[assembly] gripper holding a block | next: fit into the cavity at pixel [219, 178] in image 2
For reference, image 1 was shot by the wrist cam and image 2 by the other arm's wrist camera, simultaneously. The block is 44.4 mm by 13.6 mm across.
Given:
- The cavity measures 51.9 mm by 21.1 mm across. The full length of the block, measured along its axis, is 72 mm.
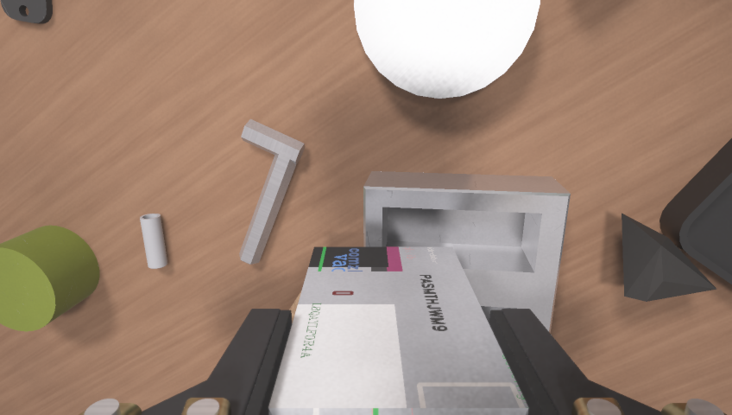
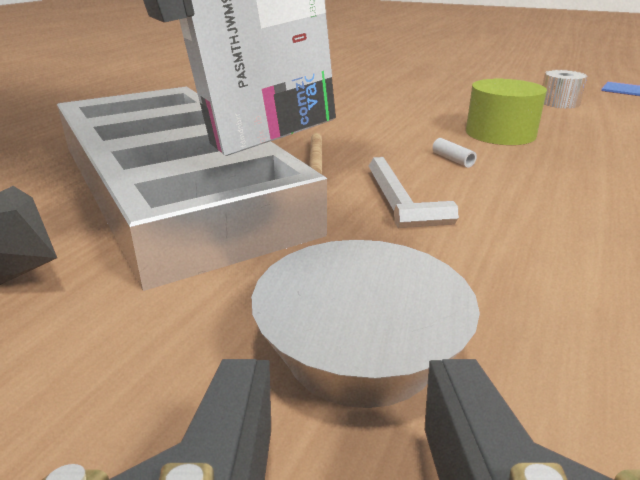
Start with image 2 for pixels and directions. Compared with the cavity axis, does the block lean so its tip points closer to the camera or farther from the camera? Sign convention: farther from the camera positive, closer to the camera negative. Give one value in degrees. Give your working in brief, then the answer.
Tip at (274, 132)
30 mm back along its center line: (259, 47)
If it were straight, that would be at (270, 45)
The difference has a component of 0.8 px closer to the camera
At about 0.57 px/mm, that's 0.8 / 0.57 = 1.4 mm
Its back end leans asin(1.4 / 30) = 3° that way, so its tip points farther from the camera
So: +3
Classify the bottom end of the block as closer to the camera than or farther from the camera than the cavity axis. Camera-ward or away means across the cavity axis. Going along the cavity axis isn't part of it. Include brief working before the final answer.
Image 2: tip at (274, 132), cavity at (219, 178)
Image 1: tip at (382, 264), cavity at (458, 239)
Let g be the gap along the axis, d the offset away from image 2's camera, and s the offset to the right in image 2
s ≈ 20.4 mm
In image 2 it looks 14.7 mm out along the axis: 0.92 g + 0.39 d - 0.02 s = 14.7
In image 1 it looks 4.3 mm out along the axis: 0.37 g + 0.76 d - 0.54 s = 4.3
Solving: g = 9.9 mm, d = 15.3 mm
So: Farther
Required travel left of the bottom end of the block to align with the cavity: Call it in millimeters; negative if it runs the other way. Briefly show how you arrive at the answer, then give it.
Tip at (274, 132), cavity at (219, 178)
Gap along the axis ≈ 10.1 mm
Pushed straight in, it lands at (275, 159)
Its miss has a component of 57.9 px right
Scale that way ≈ 2.84 px/mm
Offset = 57.9 / 2.84 = 20.4 mm
So: +20.4
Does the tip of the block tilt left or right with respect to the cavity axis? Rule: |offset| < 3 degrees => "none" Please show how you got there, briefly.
Tip at (274, 132)
30 mm back along its center line: (259, 47)
If it were straight, that would be at (270, 45)
The difference has a component of 11.2 px left
At about 3.04 px/mm, that's 11.2 / 3.04 = 3.7 mm
Its back end leans asin(3.7 / 30) = 7° that way, so its tip points right
So: Right
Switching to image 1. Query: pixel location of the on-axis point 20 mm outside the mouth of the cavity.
(462, 264)
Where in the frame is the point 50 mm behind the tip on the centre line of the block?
(391, 362)
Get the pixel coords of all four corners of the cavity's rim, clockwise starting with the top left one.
(382, 206), (542, 213), (534, 272), (381, 264)
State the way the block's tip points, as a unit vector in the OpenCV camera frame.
[0.00, -0.31, 0.95]
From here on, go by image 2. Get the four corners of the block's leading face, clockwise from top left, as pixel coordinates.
(214, 146), (316, 112), (332, 120), (226, 156)
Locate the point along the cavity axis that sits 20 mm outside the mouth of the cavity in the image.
(213, 121)
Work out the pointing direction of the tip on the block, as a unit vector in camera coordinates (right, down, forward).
[0.11, 0.82, 0.56]
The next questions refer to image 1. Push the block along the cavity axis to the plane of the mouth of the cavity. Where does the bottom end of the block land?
(385, 252)
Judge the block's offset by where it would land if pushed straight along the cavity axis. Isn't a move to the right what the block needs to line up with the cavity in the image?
Yes
